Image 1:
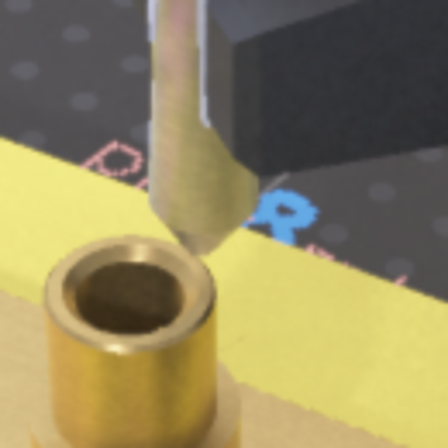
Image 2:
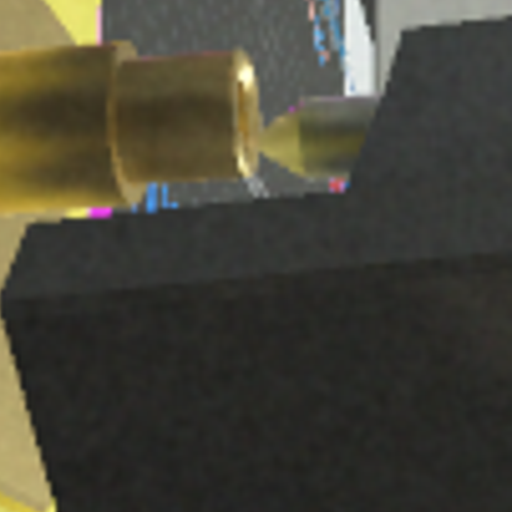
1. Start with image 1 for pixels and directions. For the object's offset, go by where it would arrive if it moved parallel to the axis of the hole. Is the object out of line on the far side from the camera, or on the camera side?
On the far side from the camera, 2.3 mm.
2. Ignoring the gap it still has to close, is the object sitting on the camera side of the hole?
No
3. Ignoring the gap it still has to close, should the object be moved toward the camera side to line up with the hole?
Yes
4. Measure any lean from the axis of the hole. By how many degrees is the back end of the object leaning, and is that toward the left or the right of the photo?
3°, toward the right.
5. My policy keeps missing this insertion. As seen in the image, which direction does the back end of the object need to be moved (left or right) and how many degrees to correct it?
Left, 3 degrees
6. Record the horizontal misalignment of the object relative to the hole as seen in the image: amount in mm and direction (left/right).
5.7 mm right
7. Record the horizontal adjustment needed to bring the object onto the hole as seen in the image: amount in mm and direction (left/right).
5.7 mm left
